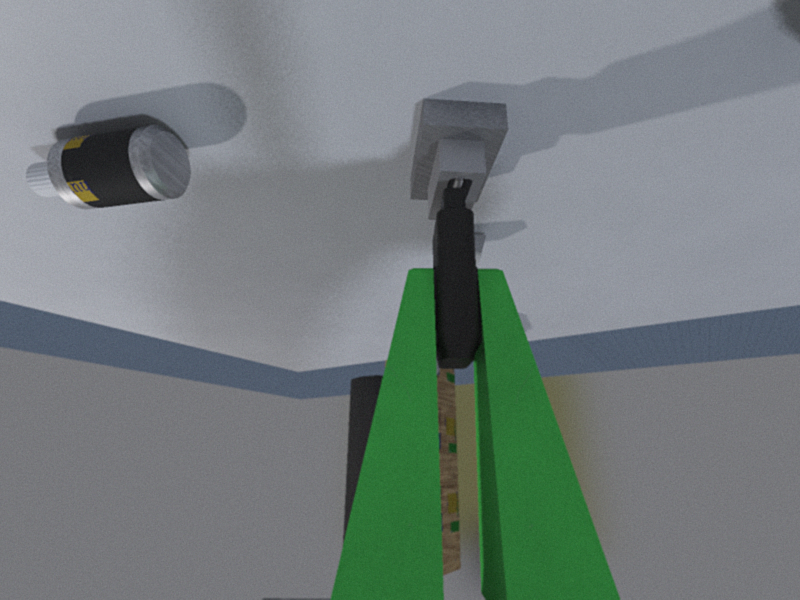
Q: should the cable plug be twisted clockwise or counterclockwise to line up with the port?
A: clockwise
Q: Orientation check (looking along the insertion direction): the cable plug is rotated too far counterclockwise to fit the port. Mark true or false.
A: True
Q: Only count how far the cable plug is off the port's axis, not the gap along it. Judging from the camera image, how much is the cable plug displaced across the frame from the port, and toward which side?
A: 1.1 mm toward the left
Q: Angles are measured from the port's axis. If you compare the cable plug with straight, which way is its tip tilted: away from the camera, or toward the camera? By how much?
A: Toward the camera, 3 degrees
